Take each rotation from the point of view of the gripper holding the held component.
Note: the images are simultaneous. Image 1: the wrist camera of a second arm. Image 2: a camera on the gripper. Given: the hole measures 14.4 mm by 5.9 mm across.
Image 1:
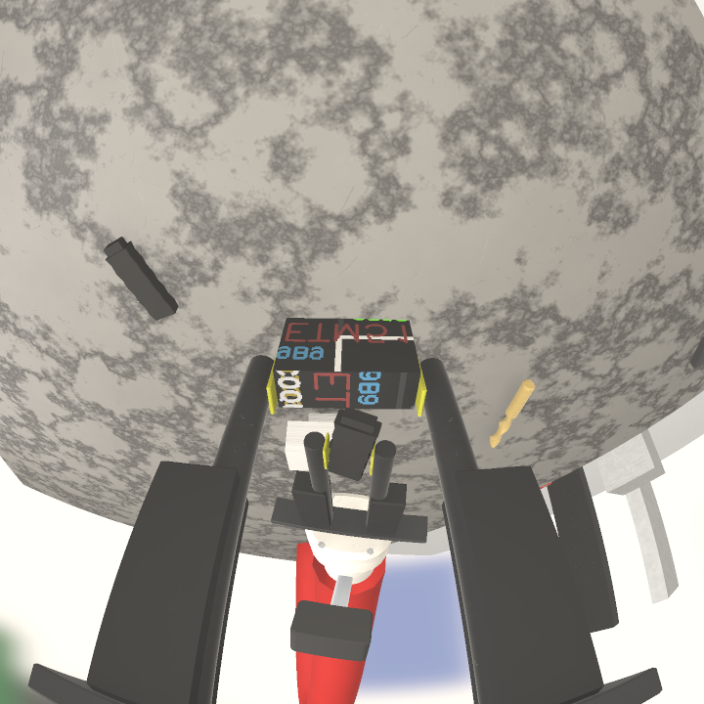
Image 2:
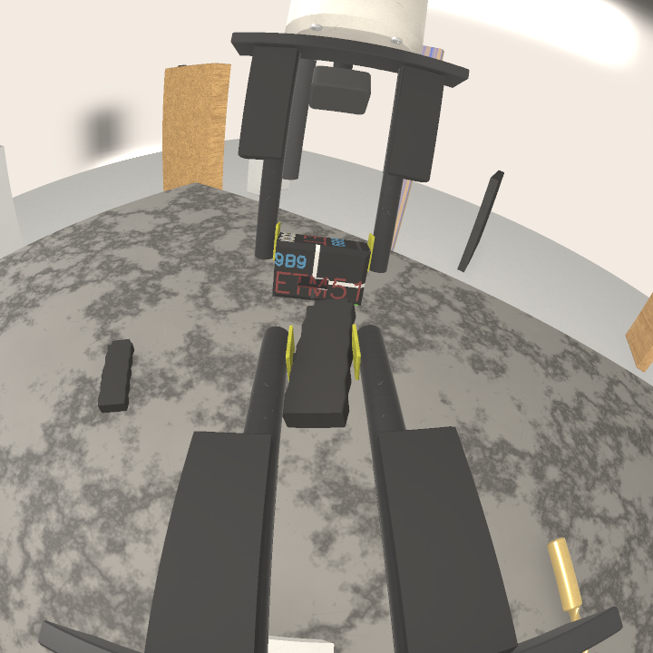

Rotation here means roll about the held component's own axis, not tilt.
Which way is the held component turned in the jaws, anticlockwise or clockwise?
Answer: Anticlockwise
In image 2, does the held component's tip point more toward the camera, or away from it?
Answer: Away
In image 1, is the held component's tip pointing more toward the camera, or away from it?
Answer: Toward
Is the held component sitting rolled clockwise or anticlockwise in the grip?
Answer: Anticlockwise
